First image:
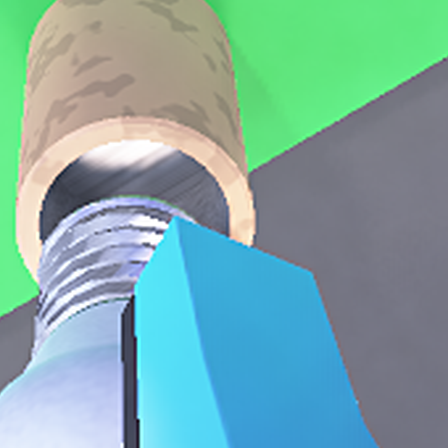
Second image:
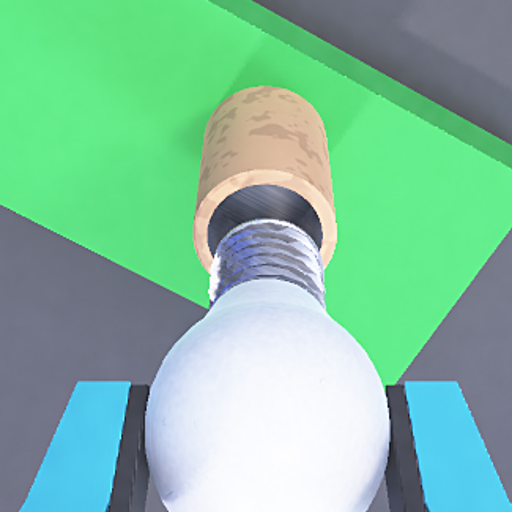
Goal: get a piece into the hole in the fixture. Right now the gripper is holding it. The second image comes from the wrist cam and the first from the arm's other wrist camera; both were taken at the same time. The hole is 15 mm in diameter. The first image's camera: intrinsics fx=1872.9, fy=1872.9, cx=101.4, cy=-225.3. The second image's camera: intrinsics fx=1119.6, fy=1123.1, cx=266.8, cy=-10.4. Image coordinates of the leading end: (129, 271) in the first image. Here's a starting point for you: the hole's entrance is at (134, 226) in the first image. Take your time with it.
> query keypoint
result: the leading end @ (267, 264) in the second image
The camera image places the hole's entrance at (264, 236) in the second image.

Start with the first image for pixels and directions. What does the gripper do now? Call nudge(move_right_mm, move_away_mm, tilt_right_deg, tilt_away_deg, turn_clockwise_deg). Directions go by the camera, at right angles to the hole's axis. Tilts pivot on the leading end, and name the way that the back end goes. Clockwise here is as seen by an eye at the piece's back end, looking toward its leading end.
nudge(0.5, -0.1, 0, 0, 0)
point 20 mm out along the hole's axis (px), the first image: (139, 386)
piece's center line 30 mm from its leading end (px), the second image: (267, 431)
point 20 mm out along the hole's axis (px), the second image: (264, 329)
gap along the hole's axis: 6.0 mm
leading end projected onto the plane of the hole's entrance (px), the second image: (267, 238)
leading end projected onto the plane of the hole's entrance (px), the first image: (128, 227)
